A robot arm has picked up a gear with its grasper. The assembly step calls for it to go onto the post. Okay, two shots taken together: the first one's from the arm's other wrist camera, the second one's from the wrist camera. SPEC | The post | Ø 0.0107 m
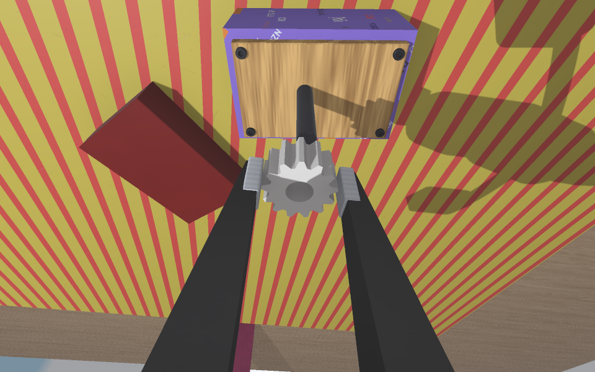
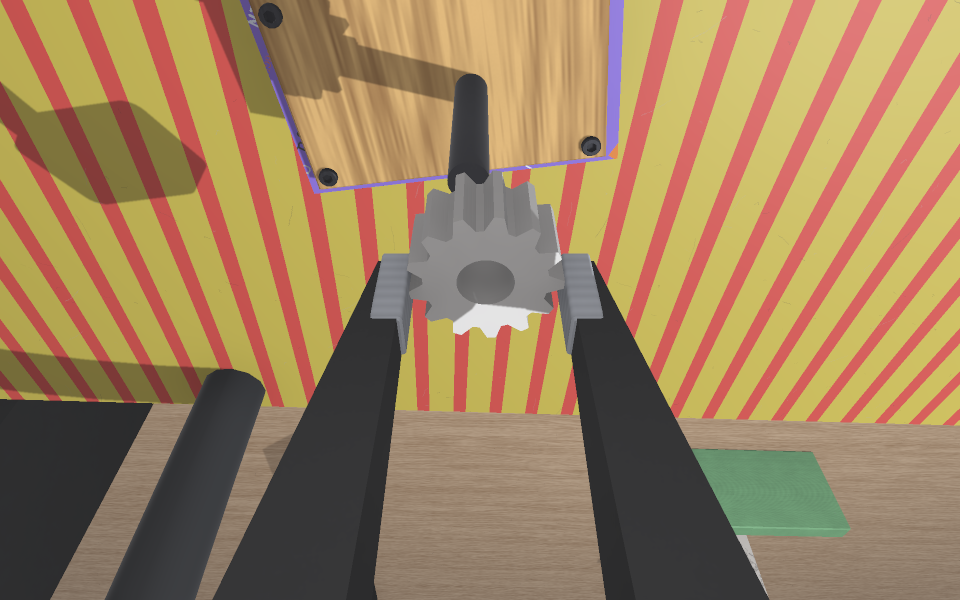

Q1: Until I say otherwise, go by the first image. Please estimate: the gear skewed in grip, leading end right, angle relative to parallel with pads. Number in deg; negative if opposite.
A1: 0
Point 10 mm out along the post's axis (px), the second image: (467, 203)
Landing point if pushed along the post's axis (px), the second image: (484, 182)
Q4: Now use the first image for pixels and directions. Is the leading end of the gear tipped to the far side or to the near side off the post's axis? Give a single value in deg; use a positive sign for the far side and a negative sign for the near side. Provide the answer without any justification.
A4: 0
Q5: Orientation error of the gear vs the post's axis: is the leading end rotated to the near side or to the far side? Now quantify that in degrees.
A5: 0°
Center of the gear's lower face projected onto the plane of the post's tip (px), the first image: (299, 139)
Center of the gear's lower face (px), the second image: (485, 233)
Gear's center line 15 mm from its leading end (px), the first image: (299, 189)
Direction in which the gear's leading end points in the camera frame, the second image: [0.00, -0.68, 0.73]
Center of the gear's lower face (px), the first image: (299, 166)
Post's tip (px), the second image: (468, 181)
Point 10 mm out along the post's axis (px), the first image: (307, 152)
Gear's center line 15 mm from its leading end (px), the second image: (485, 277)
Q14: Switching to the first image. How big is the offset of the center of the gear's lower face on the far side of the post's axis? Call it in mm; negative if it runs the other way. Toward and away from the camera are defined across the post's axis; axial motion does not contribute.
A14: -0.9
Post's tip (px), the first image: (306, 141)
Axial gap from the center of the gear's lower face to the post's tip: 21.8 mm
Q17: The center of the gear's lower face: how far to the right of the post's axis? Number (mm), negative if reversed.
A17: -3.9
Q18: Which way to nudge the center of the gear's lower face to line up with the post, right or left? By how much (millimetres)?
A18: Right, 3.9 mm
